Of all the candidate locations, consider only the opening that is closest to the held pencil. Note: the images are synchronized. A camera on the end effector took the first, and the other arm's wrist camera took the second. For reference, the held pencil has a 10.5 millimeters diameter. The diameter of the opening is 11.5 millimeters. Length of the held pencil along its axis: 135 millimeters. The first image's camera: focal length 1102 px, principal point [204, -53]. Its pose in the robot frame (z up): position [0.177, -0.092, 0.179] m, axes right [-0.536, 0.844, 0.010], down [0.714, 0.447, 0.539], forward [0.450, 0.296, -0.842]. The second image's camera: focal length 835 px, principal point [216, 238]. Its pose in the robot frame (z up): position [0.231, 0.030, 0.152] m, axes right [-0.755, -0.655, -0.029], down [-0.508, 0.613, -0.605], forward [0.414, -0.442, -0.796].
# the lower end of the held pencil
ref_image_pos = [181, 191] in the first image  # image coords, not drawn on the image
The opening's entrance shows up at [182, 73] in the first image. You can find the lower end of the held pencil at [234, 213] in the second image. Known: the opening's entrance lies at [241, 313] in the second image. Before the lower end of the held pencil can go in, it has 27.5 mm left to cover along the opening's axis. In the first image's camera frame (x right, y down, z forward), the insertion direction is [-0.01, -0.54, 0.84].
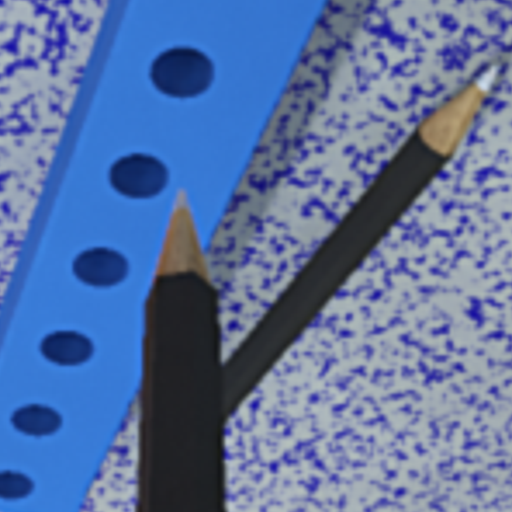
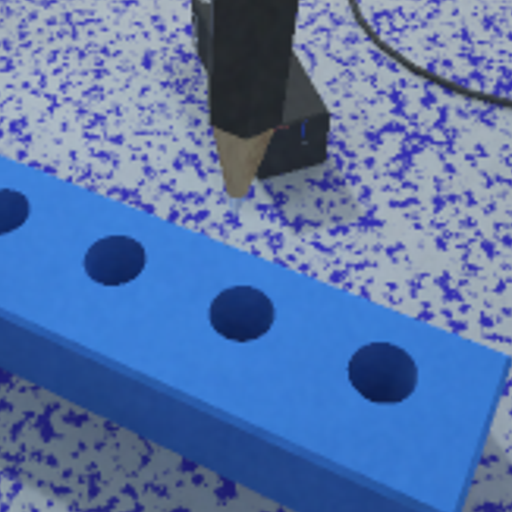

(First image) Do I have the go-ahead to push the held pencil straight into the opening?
No. Tilt the held pencil's rear end 4° away from the camera, pivoting on its leading end. Move the held pencil 1 mm towards the camera. Then guide it straight in.
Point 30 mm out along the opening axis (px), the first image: [181, 199]
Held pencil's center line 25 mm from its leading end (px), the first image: [181, 318]
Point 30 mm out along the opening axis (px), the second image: [240, 202]
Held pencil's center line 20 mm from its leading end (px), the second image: [243, 116]
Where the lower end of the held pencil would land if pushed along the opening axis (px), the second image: [236, 312]
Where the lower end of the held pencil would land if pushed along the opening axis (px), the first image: [182, 76]
